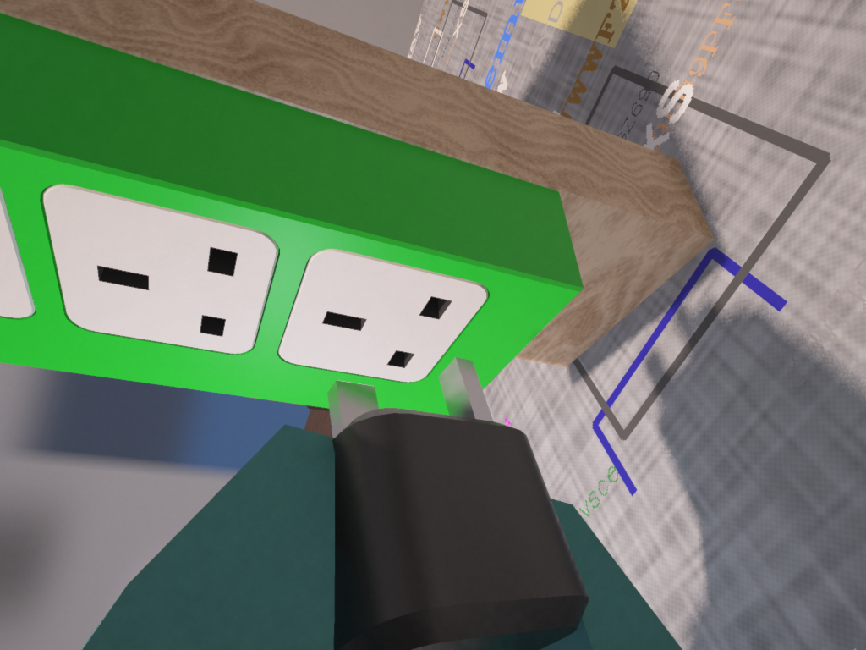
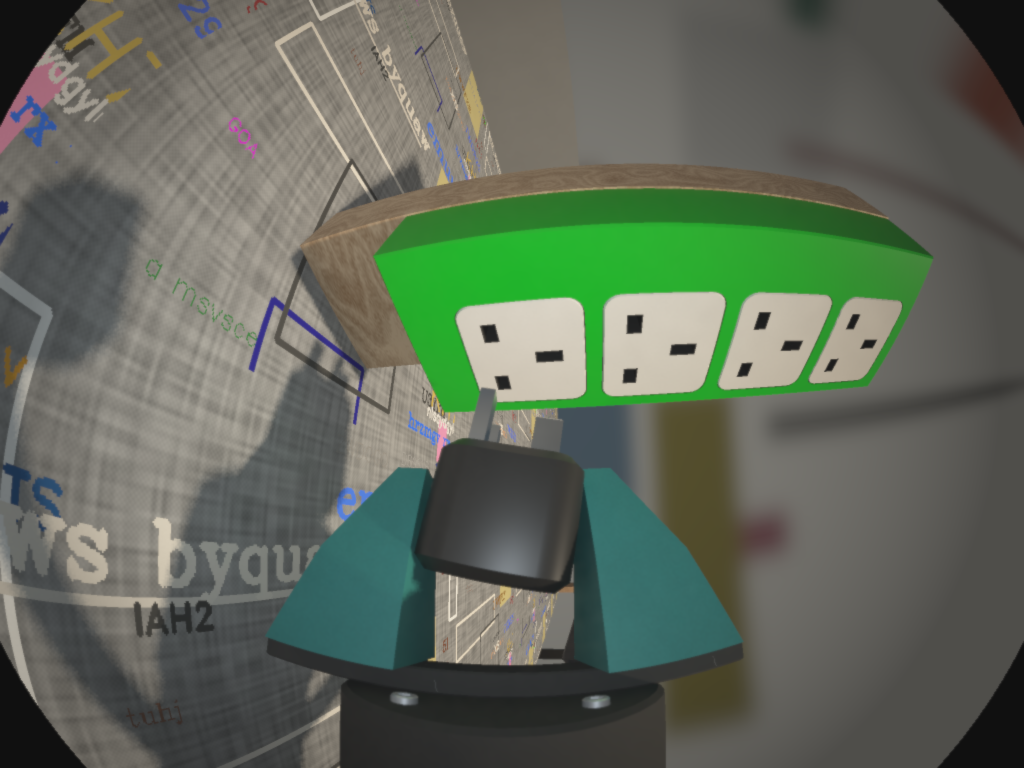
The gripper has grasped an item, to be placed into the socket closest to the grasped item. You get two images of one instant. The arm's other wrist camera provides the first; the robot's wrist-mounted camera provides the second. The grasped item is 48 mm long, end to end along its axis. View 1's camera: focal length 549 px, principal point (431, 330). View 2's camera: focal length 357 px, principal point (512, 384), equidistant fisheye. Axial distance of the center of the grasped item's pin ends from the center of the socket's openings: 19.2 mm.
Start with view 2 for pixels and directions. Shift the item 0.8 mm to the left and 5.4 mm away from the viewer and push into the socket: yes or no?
No. That move goes the wrong way. Tilt the item's tail end 5.5 deg to the right and 10.5 deg toward the viewer, pivoting on its leading end. Twist it 9.7 deg anticlockwise, as seen from its tail end. Move the item 0.8 mm to the left and 5.4 mm toward the viewer. Then guide it straight in.
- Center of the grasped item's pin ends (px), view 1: (385, 392)
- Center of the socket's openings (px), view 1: (377, 327)
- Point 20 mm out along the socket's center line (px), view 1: (375, 408)
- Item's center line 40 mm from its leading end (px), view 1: (430, 609)
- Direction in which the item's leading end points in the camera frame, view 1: [-0.22, -0.74, 0.63]
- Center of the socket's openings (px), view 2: (525, 358)
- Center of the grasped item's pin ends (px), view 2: (524, 416)
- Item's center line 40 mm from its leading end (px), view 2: (498, 553)
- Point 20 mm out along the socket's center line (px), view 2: (522, 407)
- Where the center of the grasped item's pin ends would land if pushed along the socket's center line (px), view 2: (527, 370)
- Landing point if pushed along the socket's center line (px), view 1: (386, 314)

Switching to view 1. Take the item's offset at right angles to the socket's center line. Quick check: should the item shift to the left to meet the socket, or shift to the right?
It should shift to the left.
